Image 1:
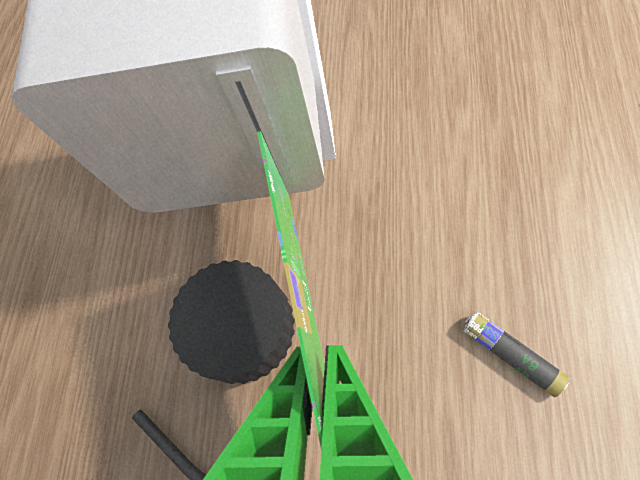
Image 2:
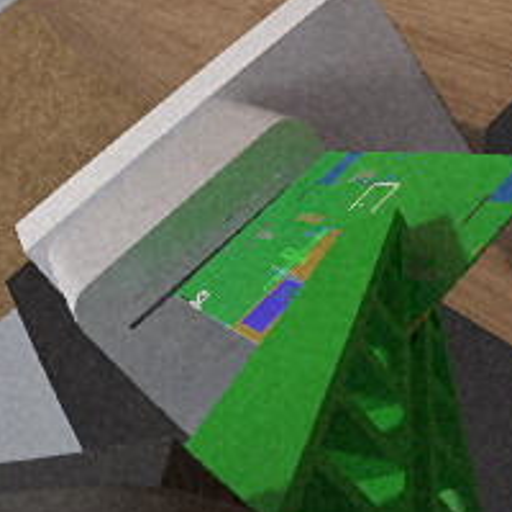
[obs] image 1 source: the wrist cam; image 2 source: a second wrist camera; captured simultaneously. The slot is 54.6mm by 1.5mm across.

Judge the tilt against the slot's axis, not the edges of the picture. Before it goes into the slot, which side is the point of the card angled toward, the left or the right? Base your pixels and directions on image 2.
It's angled toward the left.
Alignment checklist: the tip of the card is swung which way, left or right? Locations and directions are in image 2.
left
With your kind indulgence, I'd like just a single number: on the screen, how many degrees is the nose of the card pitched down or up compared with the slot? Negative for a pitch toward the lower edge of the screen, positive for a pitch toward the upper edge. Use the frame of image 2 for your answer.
-8.8°
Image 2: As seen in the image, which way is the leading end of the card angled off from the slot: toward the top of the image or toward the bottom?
bottom
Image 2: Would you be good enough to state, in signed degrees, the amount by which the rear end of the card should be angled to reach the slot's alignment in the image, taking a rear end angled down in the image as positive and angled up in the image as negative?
+8.8°
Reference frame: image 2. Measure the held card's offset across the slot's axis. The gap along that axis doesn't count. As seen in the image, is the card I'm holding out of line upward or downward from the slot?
upward
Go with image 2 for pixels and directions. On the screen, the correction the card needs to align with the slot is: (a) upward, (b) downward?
(b) downward
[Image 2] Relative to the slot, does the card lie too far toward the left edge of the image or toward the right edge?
It lies too far toward the right edge.
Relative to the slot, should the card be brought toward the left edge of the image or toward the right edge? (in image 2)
It should be brought toward the left edge.
